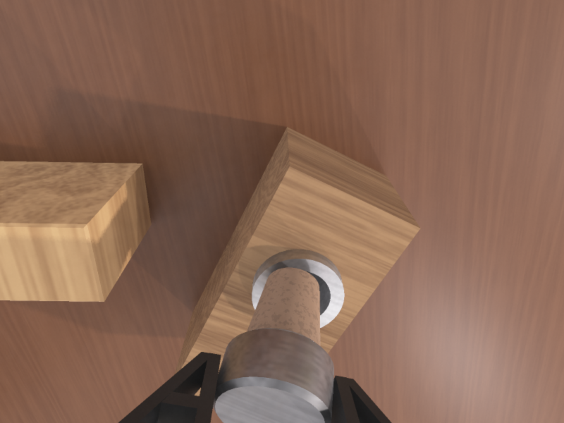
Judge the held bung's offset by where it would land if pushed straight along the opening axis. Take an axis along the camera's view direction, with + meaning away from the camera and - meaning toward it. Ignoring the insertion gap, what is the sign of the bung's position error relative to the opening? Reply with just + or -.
-
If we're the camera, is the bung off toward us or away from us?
toward us
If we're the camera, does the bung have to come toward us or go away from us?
away from us
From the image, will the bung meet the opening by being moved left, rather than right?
No
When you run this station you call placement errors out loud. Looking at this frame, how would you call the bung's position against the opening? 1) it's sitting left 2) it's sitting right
1
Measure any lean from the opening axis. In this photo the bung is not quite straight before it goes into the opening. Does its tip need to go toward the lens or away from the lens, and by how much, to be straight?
Away from the lens, 10°
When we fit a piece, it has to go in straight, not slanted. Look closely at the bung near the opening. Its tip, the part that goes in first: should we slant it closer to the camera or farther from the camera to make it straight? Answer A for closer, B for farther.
B
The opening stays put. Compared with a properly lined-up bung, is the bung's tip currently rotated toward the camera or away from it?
The tip is rotated 10° toward the camera.
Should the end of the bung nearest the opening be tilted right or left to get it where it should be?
left
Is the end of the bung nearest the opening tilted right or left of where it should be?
right
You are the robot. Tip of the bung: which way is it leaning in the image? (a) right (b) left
a
